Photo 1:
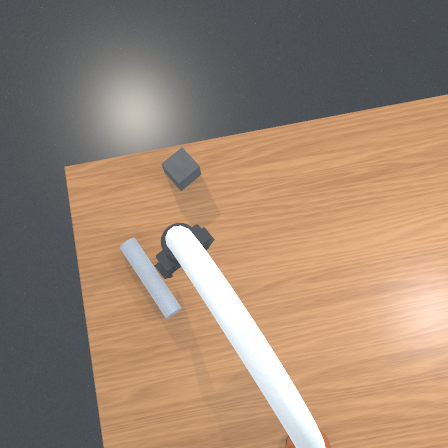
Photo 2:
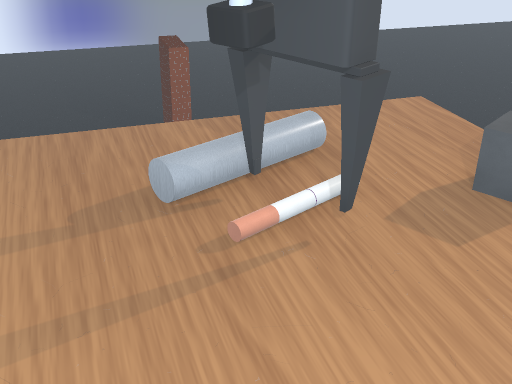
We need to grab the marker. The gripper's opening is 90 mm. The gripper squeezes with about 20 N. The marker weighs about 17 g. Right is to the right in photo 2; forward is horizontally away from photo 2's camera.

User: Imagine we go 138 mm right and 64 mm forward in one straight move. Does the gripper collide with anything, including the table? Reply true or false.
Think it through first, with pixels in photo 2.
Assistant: Path of the gripper's tip: (297, 190) to (443, 160)
Height above the table: 19 mm to 19 mm
After 145 mm, a finger hits the cube at (498, 130).
Answer: true
